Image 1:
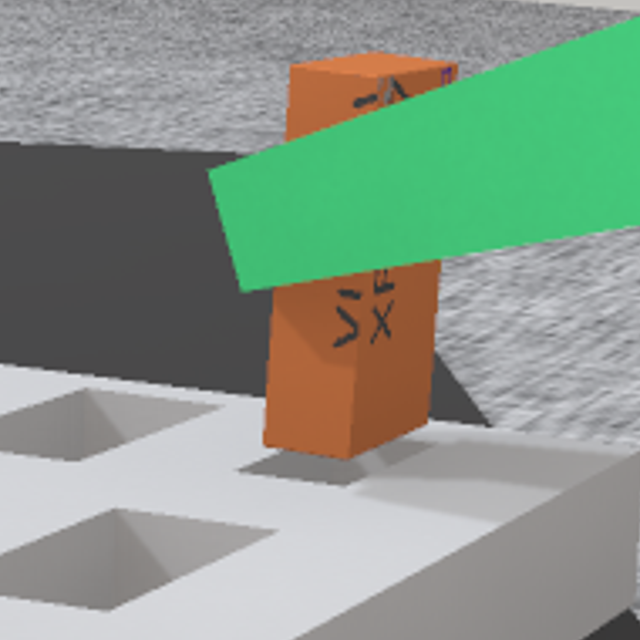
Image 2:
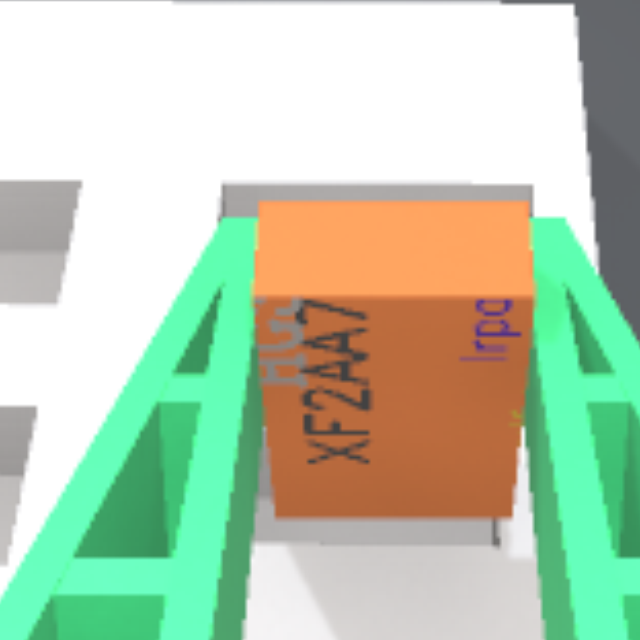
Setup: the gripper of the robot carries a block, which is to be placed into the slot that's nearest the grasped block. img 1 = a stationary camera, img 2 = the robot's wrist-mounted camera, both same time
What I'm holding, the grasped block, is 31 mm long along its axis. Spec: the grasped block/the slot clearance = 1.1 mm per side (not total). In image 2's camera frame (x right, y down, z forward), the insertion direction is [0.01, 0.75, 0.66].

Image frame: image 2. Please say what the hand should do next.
Move the block 0.0020 m to the left. Then guide it straight in.
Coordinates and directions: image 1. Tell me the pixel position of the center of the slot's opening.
[338, 457]
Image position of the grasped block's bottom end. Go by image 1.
[347, 435]
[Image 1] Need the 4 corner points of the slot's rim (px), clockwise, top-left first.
[232, 471], [332, 430], [438, 443], [345, 486]
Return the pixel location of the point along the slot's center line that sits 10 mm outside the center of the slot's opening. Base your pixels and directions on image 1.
[343, 336]
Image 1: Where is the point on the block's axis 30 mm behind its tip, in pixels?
[376, 70]
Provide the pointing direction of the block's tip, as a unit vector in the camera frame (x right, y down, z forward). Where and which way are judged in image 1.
[-0.11, 0.96, 0.24]
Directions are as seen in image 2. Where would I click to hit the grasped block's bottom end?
[393, 475]
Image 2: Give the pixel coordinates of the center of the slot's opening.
[368, 486]
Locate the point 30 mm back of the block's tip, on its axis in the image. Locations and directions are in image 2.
[393, 252]
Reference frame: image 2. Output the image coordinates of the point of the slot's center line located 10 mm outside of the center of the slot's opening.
[365, 417]
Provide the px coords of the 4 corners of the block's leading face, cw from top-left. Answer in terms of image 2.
[280, 431], [507, 431], [512, 520], [275, 520]
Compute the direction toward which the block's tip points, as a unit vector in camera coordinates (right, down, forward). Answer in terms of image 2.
[0.00, 0.72, 0.69]
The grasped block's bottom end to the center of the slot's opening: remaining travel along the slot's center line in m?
0.0014 m
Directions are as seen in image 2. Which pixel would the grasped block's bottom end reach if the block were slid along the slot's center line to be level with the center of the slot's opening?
[393, 484]
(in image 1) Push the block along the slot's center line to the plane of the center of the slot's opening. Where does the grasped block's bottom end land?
[346, 452]
